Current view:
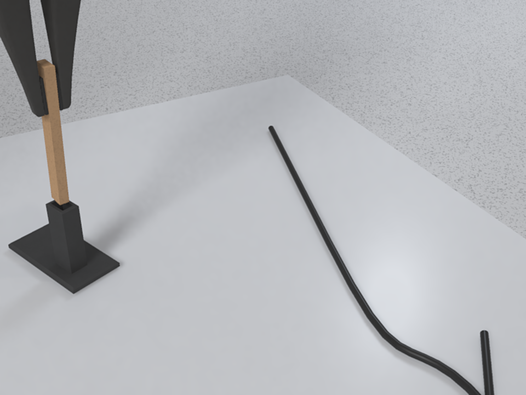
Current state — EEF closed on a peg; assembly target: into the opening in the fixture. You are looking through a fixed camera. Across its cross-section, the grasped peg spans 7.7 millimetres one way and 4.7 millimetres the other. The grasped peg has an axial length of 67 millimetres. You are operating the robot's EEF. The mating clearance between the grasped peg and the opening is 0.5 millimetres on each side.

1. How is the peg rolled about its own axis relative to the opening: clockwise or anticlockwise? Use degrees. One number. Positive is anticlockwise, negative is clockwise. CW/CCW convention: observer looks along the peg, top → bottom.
-8
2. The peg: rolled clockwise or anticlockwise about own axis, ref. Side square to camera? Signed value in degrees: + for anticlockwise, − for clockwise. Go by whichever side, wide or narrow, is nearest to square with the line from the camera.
+25
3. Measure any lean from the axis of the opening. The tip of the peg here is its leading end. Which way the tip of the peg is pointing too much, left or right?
It points too much to the left.
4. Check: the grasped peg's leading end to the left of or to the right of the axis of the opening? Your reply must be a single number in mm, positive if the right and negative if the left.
-0.3
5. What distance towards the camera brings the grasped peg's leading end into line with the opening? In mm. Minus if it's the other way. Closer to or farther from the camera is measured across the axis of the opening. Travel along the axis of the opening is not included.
+0.6
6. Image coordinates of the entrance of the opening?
(62, 204)
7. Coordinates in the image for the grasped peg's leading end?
(60, 200)
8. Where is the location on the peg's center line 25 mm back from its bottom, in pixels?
(55, 152)
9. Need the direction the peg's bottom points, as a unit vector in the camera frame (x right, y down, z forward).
[-0.07, 0.82, 0.56]
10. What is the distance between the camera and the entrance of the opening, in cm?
33.9 cm
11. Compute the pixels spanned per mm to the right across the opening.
2.3
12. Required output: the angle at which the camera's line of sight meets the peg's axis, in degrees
56
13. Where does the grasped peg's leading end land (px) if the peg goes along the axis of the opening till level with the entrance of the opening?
(61, 203)
